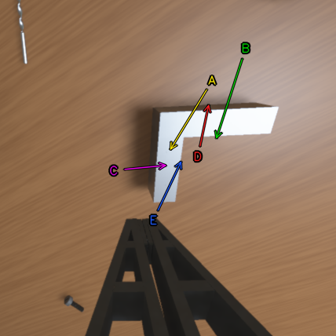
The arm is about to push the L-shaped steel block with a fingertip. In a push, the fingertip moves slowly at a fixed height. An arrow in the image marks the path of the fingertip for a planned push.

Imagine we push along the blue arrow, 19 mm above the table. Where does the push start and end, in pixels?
From (157, 210) to (180, 161)

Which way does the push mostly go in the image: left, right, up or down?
up

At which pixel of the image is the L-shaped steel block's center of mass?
(189, 139)

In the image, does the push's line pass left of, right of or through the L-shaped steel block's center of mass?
Through it

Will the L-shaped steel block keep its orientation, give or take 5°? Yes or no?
Yes
